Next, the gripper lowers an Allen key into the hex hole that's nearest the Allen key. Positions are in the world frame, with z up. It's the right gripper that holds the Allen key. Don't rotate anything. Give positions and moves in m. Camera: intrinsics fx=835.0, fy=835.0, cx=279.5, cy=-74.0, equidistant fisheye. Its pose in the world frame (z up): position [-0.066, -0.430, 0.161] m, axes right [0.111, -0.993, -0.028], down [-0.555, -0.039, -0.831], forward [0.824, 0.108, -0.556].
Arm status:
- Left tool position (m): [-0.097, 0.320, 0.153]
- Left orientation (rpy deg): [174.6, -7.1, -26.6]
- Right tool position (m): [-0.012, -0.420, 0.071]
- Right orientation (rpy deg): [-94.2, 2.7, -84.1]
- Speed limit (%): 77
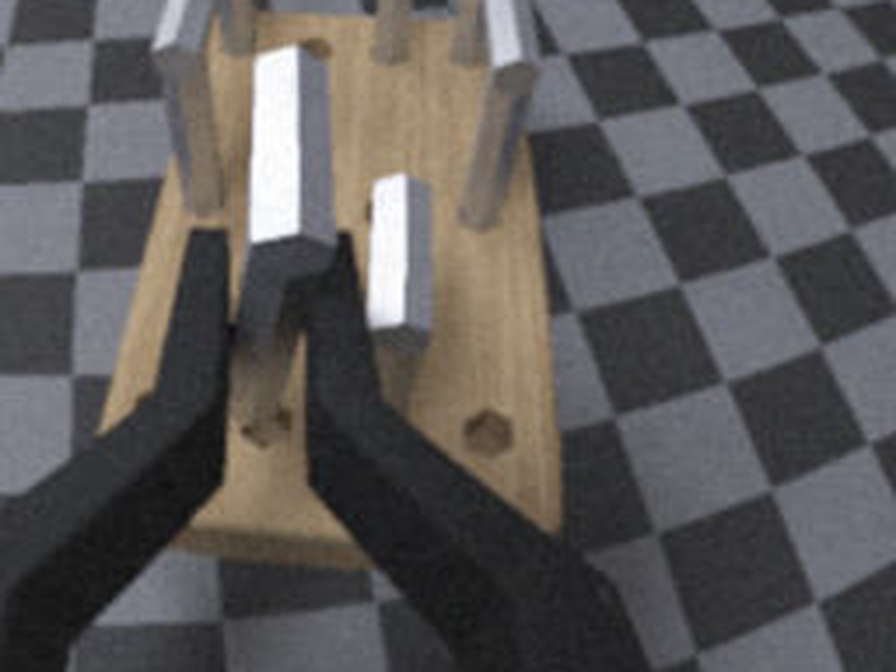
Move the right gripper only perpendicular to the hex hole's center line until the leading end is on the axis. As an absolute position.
[-0.008, -0.421, 0.071]
